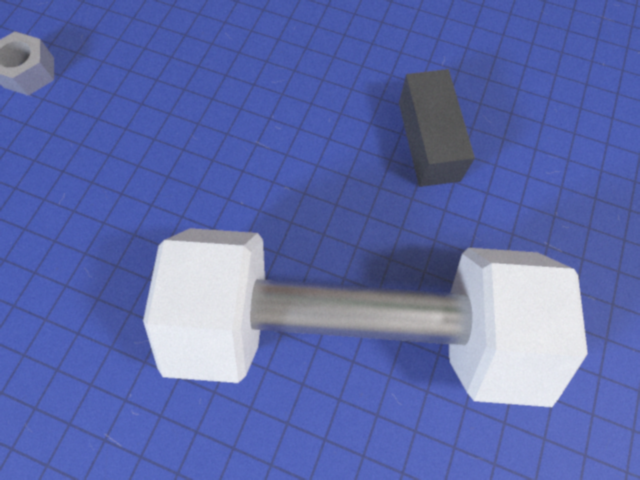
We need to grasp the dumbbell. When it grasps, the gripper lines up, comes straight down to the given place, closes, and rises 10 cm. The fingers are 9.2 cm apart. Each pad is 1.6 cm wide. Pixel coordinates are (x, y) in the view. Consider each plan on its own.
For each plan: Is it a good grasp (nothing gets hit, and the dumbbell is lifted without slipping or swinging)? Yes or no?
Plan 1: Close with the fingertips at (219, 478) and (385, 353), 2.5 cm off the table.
No
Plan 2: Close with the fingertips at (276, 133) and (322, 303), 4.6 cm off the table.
No
